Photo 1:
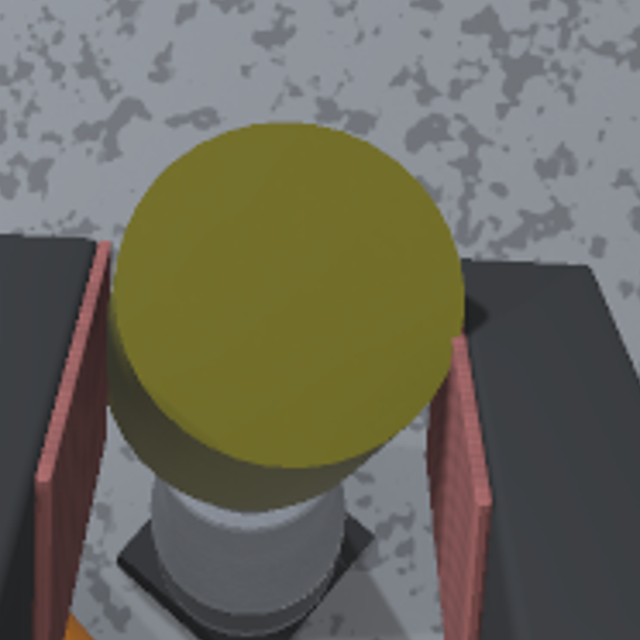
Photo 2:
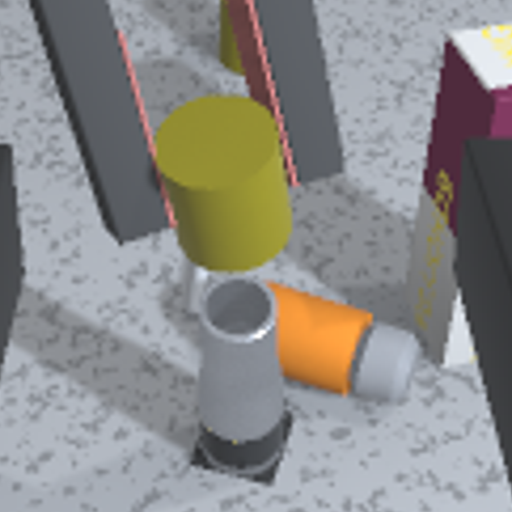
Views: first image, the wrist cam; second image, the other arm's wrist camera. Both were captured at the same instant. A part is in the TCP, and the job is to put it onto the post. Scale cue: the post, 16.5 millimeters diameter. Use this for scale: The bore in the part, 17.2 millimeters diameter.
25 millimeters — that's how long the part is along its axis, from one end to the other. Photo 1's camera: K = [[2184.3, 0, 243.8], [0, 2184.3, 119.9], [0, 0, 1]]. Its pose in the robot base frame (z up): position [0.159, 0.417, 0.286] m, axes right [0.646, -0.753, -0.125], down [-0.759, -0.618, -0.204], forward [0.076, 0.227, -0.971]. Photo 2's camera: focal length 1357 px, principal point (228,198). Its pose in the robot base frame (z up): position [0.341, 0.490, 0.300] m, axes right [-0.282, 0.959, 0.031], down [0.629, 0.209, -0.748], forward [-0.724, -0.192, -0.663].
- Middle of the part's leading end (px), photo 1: (251,359)
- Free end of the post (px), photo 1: (249,435)
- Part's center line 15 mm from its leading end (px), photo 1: (273,320)
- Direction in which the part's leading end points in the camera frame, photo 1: [-0.10, 0.28, 0.96]
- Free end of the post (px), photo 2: (237,306)
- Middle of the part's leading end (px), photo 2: (234,226)
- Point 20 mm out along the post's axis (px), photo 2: (236,249)
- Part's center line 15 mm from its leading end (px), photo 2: (223,176)
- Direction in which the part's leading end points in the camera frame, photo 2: [0.14, 0.63, 0.77]
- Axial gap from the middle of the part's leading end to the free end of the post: 27.2 mm
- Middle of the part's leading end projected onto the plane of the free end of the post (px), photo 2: (237,306)
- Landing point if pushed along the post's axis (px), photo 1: (250,437)

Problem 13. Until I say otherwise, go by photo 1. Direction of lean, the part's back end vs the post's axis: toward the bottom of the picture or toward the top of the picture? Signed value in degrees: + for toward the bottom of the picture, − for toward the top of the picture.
4

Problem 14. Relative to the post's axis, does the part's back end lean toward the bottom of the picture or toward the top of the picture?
Down

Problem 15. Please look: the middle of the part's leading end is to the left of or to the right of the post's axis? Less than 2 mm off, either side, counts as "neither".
neither

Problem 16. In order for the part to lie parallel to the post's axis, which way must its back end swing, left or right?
Left

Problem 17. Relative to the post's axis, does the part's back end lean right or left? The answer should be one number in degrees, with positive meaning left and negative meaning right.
-5
